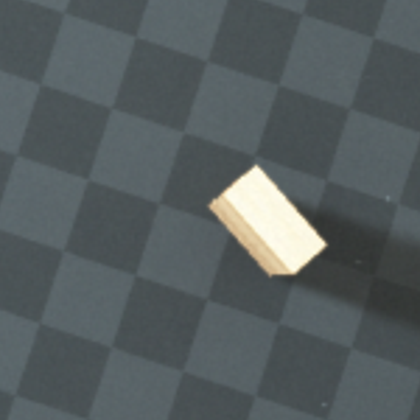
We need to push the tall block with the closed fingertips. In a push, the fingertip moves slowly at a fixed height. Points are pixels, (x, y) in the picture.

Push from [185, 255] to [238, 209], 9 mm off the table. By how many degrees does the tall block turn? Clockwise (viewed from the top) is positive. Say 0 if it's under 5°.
24
